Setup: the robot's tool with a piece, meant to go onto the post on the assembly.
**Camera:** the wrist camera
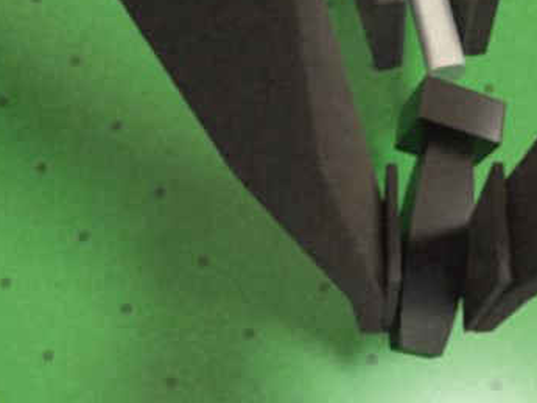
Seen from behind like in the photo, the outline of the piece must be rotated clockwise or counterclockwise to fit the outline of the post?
counterclockwise
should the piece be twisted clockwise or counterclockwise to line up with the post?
counterclockwise
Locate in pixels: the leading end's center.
(451, 106)
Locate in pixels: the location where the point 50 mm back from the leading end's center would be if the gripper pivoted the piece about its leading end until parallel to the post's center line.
(499, 288)
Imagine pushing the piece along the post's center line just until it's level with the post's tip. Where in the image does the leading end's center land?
(441, 67)
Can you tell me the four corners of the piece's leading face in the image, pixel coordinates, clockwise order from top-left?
(426, 72), (509, 101), (473, 135), (398, 110)
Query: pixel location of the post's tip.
(447, 74)
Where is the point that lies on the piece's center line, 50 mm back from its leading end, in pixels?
(424, 296)
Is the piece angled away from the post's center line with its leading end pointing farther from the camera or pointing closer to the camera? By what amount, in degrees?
0.0°
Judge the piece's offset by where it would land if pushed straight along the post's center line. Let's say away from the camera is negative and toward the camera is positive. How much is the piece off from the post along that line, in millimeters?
+3.1 mm
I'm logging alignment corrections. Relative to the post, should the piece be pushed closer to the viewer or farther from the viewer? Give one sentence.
It should be pushed farther from the viewer.
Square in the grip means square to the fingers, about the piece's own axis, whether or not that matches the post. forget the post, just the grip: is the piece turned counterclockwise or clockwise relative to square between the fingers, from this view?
clockwise
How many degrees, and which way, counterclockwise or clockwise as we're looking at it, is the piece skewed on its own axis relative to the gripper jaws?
18.0 degrees clockwise
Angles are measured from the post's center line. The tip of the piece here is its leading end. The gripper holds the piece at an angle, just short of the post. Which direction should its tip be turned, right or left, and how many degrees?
Left, 20.3 degrees
